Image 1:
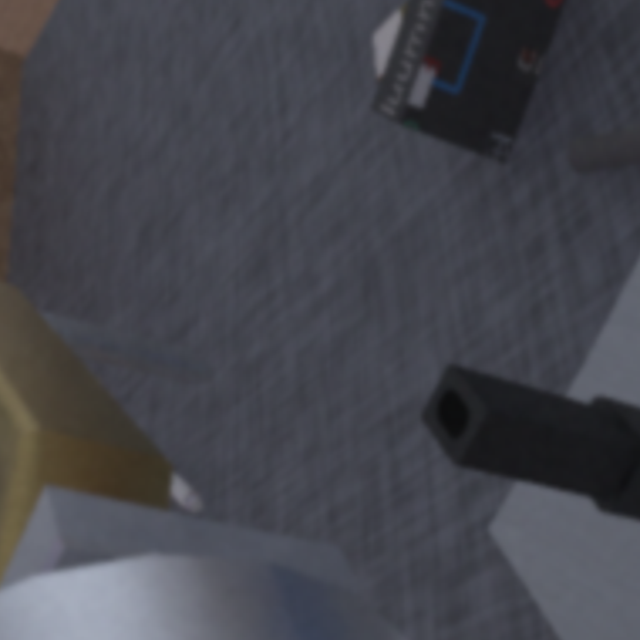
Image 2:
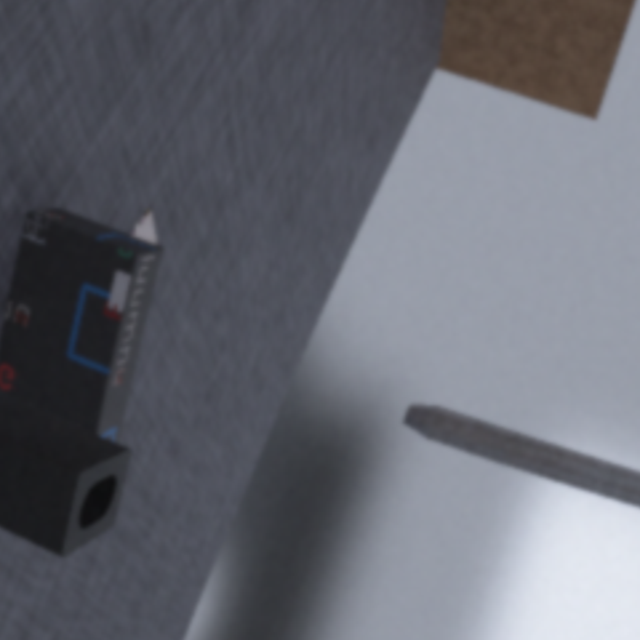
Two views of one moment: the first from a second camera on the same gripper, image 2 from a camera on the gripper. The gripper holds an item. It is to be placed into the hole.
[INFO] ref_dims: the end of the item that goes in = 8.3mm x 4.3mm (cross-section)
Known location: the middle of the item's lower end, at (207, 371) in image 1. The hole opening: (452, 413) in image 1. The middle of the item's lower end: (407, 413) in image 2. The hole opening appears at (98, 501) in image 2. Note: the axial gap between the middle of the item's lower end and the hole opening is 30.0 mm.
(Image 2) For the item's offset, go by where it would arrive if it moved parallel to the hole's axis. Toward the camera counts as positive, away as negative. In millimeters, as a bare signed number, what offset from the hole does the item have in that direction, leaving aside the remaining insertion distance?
-23.2
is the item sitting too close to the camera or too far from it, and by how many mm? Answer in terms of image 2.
too far from the camera, 23.2 mm
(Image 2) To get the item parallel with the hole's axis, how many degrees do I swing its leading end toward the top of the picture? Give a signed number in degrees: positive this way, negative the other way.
0.0
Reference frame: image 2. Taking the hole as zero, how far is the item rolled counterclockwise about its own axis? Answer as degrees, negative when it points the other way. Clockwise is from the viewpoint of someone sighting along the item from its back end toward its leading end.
0.0
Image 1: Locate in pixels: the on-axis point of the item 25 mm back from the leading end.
(80, 339)
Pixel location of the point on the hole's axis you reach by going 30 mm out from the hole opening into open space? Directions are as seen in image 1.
(302, 374)
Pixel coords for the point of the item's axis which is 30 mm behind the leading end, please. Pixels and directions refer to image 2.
(609, 480)
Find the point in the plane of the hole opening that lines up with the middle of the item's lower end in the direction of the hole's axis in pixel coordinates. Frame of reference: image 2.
(214, 343)
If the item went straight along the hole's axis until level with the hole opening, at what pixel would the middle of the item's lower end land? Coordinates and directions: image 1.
(345, 406)
